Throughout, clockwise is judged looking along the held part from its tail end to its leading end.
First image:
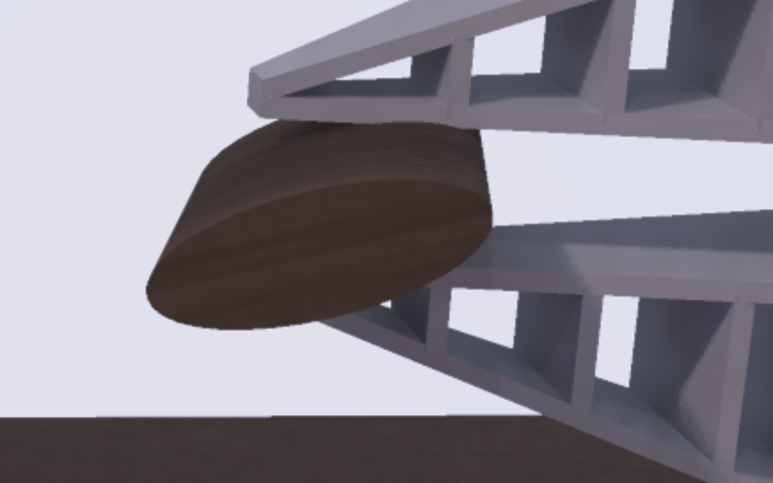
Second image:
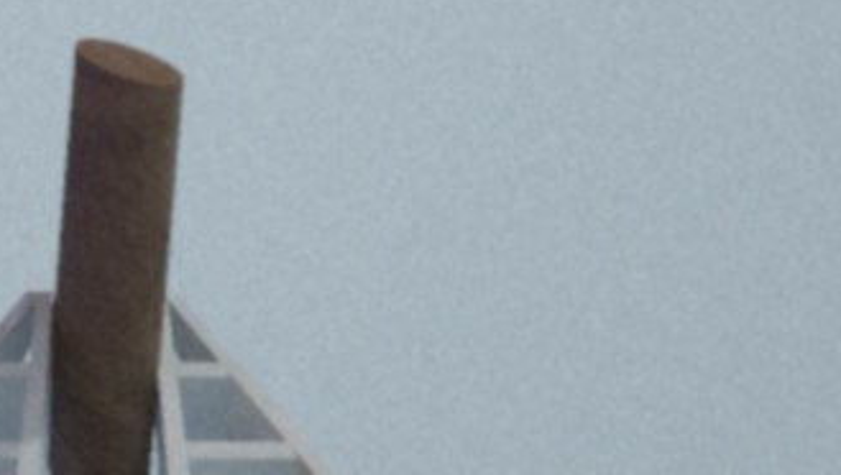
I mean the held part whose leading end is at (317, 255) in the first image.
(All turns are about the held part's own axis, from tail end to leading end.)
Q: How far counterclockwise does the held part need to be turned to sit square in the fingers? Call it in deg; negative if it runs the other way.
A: 18.4

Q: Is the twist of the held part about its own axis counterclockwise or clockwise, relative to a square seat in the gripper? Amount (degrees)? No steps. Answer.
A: Clockwise, 18.4°
